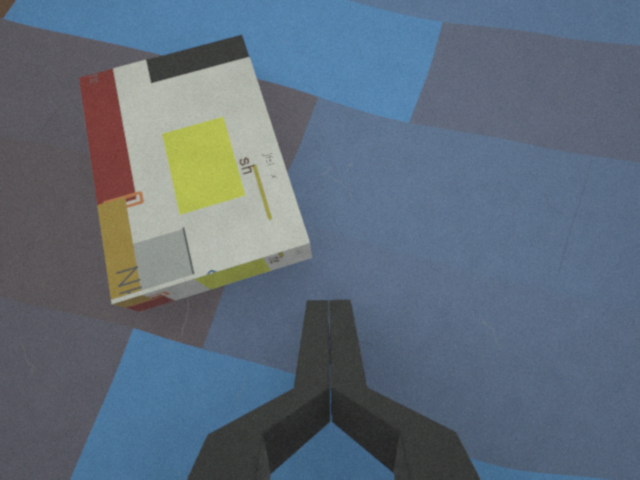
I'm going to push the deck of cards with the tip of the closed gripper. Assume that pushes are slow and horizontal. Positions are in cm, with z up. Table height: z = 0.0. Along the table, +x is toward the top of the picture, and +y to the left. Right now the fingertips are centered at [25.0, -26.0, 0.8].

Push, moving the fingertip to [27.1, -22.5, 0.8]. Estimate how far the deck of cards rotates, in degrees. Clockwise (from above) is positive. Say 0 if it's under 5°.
11

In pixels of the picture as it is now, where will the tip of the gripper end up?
[220, 251]

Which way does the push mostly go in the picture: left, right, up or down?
left

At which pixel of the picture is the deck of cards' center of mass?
[193, 165]

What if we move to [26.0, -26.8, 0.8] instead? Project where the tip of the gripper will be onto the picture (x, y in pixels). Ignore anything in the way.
[355, 283]
